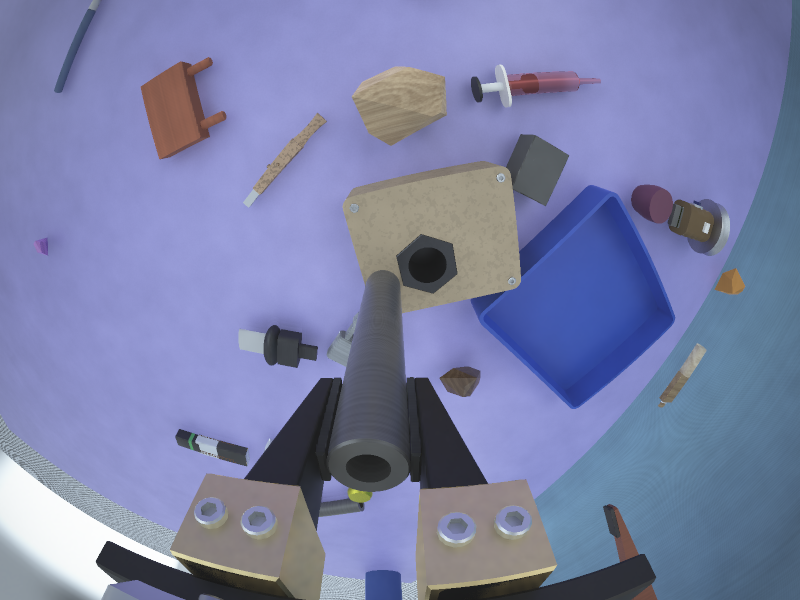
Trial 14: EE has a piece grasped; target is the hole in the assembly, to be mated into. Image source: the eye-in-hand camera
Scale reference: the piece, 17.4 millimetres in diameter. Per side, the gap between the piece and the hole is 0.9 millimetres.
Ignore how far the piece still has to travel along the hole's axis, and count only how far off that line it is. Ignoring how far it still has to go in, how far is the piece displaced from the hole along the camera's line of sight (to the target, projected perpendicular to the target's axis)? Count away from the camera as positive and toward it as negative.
+7.4 mm

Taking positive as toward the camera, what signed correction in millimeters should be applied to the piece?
+7.4 mm

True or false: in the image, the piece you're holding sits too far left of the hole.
True

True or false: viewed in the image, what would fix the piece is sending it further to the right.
True

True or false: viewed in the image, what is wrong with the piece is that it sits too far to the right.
False

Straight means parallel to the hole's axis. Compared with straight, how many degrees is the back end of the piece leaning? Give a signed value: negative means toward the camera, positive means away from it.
-7°
